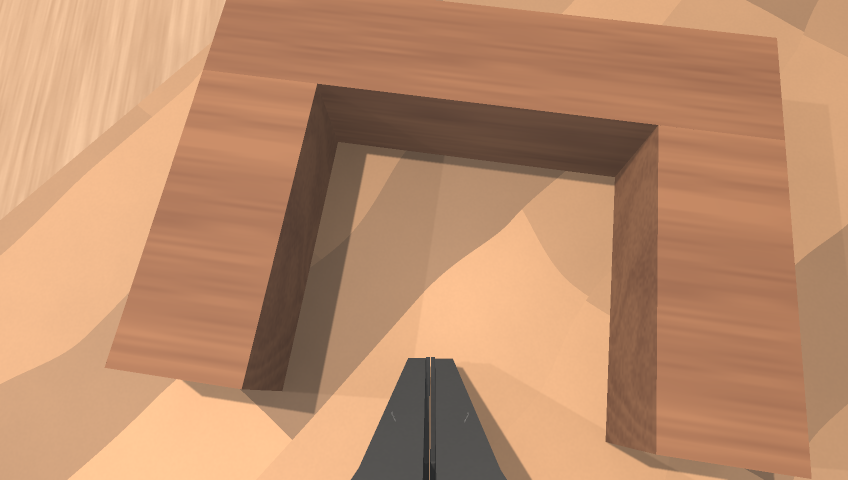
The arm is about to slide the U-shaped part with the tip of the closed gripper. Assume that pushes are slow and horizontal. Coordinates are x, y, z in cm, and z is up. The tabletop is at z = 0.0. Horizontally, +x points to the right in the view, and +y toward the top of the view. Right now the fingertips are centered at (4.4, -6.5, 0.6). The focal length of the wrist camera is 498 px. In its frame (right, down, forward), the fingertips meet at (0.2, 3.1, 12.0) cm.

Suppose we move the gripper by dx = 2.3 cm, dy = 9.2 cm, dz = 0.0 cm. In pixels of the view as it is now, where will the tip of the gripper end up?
(506, 46)

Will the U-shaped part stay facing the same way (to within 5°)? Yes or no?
Yes
